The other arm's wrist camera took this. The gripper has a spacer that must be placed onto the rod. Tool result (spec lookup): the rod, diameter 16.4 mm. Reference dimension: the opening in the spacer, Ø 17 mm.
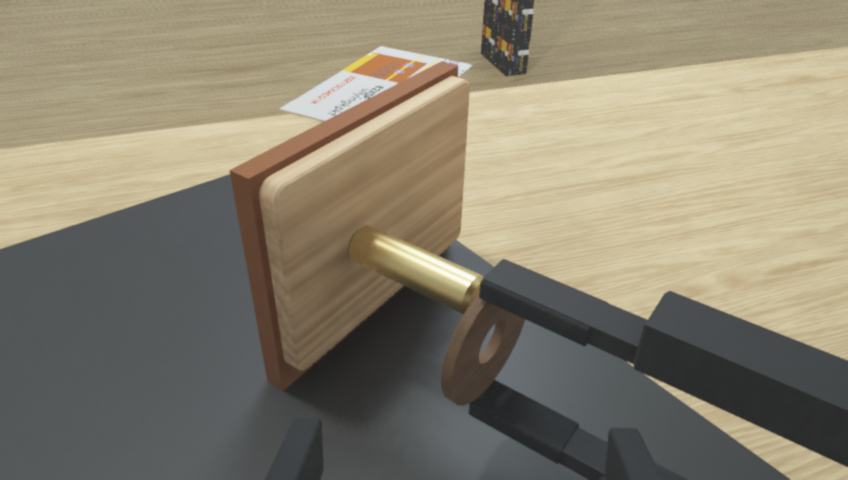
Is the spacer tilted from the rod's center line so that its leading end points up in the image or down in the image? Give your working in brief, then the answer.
Leading end at (482, 336)
10 mm back along its center line: (506, 349)
If it were straight, that would be at (507, 348)
The difference has a component of 1.1 px down in the image
At about 2.87 px/mm, that's 1.1 / 2.87 = 0.4 mm
Its back end leans asin(0.4 / 10) = 2° that way, so its leading end points up in the image
So: Up
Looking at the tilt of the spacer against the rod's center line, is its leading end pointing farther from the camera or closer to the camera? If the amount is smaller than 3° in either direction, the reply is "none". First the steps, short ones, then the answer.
If it were straight, the spacer would be seen about 71° from end-on
It's seen about 70° from end-on
Its back end leans 71 - 70 = 1° closer to the camera, so its leading end points farther from the camera
So: none
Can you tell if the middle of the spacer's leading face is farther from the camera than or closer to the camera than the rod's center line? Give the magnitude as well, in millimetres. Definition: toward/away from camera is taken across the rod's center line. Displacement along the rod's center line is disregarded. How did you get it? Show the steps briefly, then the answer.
Leading end at (482, 336), rod at (477, 297)
Gap along the axis ≈ 11.7 mm
Pushed straight on, it lands at (455, 322)
Its miss has a component of 9.3 px closer to the camera
Scale that way ≈ 0.99 px/mm
Offset = 9.3 / 0.99 = 9.4 mm
So: Closer, 9.4 mm
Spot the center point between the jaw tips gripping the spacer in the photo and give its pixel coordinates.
(484, 341)
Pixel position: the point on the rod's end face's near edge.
(472, 294)
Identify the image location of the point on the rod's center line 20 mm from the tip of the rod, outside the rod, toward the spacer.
(524, 318)
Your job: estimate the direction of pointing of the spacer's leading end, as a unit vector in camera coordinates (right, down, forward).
[-0.79, -0.38, 0.48]
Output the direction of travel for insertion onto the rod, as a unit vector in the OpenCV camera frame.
[-0.81, -0.35, 0.46]
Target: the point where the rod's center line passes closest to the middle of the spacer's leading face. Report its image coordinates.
(504, 309)
